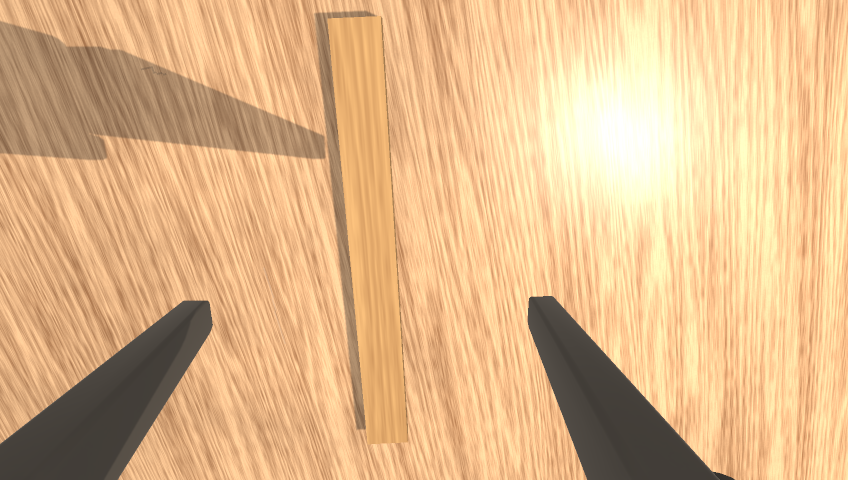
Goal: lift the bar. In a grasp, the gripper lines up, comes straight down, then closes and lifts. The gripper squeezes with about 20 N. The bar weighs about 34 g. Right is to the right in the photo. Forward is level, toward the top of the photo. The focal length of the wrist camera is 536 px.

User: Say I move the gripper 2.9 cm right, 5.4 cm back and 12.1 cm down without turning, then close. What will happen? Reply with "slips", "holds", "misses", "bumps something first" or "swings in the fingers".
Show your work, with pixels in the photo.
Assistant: Open fingertips: (373, 296) and (529, 294)
Their height above the table: 0.7 cm
Way in: a finger hits the bar at (371, 295).
Answer: bumps something first

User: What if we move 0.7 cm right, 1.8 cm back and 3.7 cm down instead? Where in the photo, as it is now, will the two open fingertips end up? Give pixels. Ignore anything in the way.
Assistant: (280, 311) and (520, 308)

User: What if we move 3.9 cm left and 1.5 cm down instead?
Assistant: (83, 288) and (372, 285)
